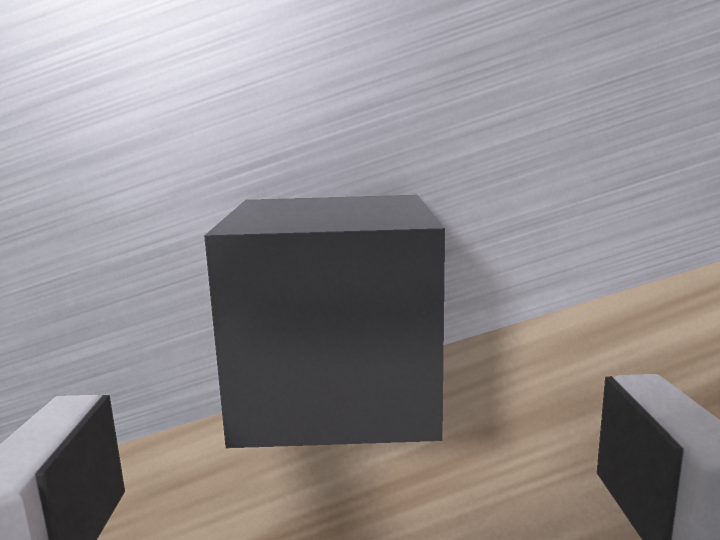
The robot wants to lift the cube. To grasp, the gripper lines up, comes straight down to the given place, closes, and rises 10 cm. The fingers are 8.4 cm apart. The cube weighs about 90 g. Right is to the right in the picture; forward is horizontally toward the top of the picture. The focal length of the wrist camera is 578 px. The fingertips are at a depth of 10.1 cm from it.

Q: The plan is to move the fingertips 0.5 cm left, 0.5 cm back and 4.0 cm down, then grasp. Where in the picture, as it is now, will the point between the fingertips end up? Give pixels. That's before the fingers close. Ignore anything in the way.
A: [336, 365]

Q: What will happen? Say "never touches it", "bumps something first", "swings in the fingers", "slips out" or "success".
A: success
